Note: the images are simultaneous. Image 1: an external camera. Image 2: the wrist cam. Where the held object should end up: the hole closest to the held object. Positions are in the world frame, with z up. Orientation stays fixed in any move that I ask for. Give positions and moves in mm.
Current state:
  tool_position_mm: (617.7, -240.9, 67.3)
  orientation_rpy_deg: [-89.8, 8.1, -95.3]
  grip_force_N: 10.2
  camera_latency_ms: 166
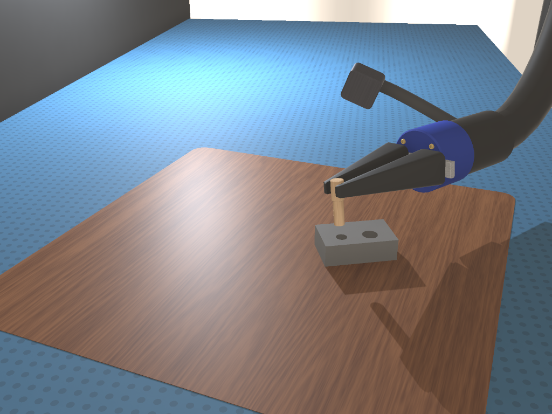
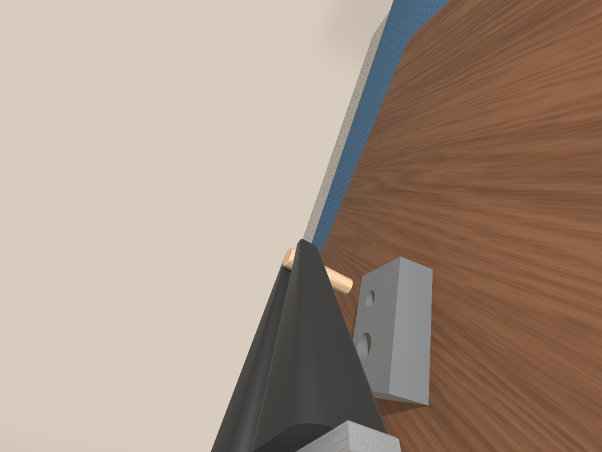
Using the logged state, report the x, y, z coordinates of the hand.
(617.7, -240.9, 67.3)

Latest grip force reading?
10.2 N

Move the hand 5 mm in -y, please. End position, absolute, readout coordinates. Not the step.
(617.7, -245.9, 67.3)
